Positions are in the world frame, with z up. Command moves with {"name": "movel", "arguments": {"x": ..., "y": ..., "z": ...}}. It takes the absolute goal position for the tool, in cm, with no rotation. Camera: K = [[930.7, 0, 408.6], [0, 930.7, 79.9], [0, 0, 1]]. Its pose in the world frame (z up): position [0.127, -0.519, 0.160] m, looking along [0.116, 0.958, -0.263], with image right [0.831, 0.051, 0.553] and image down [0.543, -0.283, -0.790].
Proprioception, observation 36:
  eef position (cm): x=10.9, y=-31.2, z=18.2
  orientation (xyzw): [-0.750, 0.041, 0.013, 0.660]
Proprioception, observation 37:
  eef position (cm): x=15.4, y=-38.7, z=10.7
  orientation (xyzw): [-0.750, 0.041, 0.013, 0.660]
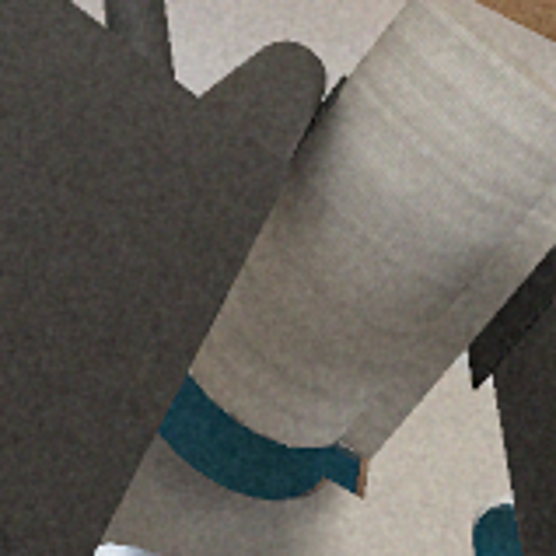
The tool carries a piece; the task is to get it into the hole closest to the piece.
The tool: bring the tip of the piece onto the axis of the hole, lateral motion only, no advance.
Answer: {"name": "movel", "arguments": {"x": 15.5, "y": -38.9, "z": 10.7}}
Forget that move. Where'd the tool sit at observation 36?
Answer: x=10.9, y=-31.2, z=18.2
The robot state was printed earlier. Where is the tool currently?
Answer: x=15.4, y=-38.7, z=10.7
